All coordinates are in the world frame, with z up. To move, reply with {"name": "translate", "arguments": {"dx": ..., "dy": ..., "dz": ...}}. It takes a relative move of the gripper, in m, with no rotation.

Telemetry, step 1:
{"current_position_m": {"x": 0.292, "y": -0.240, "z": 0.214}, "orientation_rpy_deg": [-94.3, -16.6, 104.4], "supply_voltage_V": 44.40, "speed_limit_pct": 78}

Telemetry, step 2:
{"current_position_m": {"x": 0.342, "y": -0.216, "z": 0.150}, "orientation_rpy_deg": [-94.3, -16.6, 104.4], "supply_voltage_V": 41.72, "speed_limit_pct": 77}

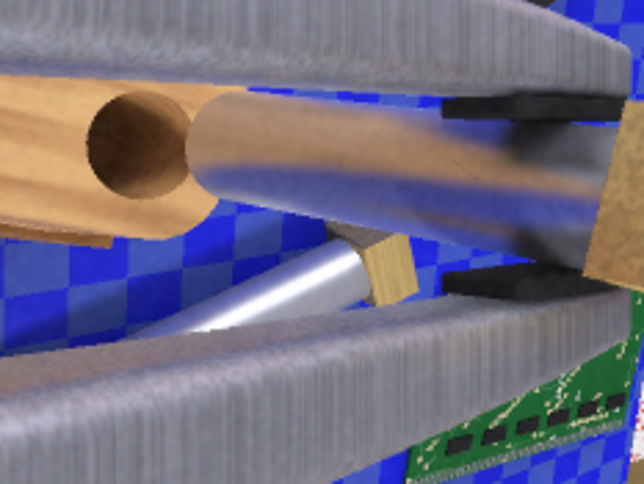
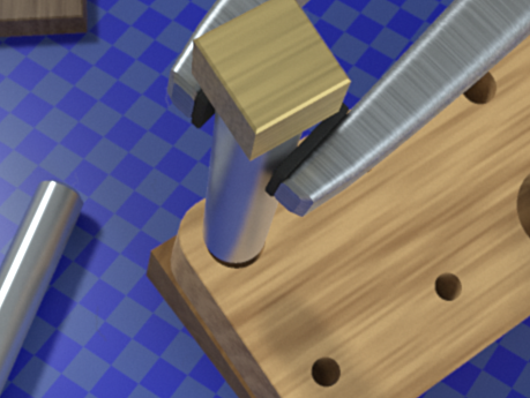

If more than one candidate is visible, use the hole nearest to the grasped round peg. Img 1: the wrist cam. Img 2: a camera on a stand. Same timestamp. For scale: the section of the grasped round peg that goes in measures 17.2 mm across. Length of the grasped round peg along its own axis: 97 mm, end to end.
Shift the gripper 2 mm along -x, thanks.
{"name": "translate", "arguments": {"dx": -0.002, "dy": 0.000, "dz": 0.000}}

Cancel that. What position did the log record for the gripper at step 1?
{"x": 0.292, "y": -0.240, "z": 0.214}
